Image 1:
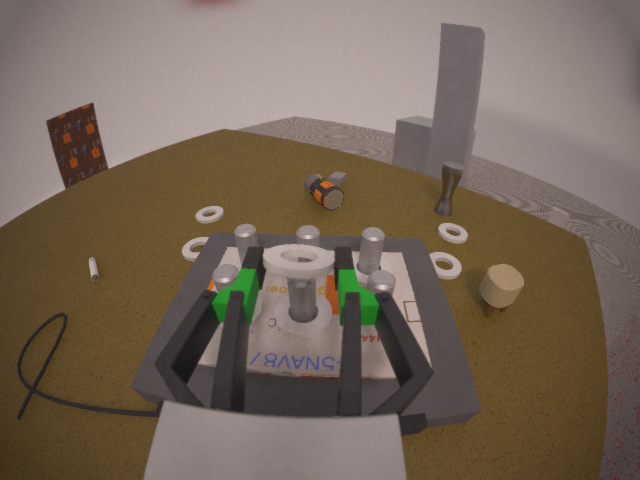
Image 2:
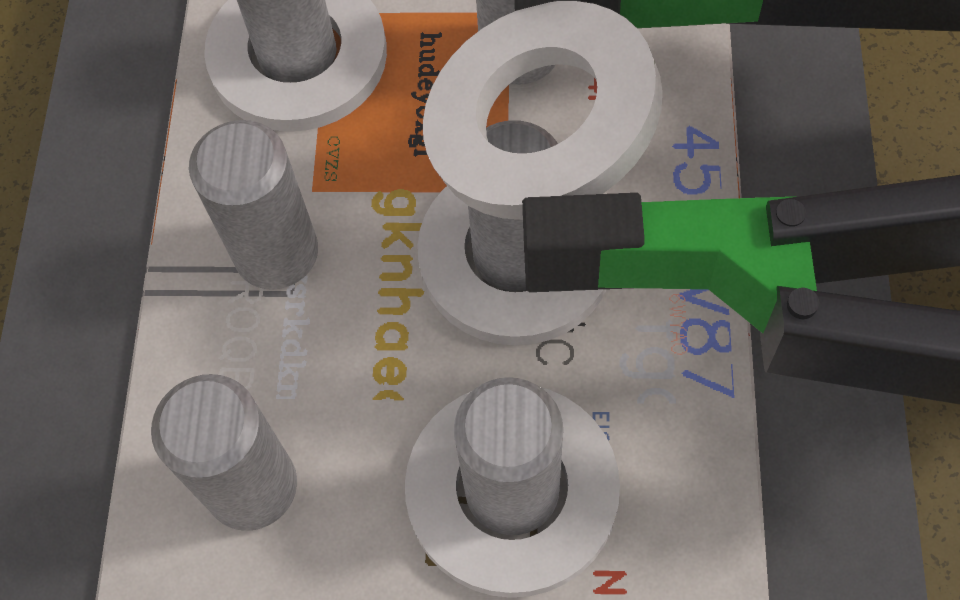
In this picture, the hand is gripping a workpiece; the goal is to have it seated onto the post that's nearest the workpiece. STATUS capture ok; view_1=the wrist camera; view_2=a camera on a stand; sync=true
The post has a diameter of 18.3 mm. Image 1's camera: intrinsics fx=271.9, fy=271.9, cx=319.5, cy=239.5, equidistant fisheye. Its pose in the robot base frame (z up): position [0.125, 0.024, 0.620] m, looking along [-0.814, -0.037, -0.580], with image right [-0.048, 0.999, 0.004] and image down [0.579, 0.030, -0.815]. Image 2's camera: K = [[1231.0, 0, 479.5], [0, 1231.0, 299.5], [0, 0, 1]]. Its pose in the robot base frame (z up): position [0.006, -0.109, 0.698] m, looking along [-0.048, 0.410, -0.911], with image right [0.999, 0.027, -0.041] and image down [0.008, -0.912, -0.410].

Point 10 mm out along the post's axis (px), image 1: (300, 262)
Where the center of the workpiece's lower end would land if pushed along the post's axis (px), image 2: (544, 158)
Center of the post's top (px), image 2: (513, 157)
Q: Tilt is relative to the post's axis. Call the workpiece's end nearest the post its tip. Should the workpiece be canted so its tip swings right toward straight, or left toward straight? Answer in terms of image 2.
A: Left
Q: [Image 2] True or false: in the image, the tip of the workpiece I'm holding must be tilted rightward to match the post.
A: False
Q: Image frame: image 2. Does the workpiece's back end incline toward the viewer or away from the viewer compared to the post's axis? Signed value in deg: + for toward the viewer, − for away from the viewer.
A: -3.9
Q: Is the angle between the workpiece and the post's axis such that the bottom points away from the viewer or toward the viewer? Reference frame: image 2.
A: Toward
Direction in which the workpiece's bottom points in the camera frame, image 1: [-0.08, 0.95, 0.29]
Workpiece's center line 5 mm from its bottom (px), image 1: (299, 255)
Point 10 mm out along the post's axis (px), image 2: (512, 127)
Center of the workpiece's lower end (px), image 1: (298, 263)
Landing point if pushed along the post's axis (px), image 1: (299, 281)
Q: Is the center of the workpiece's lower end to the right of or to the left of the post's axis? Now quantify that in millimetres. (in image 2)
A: Right, 5.7 mm
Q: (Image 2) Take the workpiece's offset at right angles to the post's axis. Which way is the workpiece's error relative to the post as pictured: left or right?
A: Right
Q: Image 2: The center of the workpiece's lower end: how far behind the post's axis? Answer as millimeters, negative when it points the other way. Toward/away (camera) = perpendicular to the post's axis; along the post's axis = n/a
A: -0.4
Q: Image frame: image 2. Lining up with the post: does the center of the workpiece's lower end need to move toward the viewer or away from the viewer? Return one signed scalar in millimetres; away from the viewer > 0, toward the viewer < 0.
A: +0.4
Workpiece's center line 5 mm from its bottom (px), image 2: (535, 99)
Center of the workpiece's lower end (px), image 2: (544, 116)
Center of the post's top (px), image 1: (301, 274)
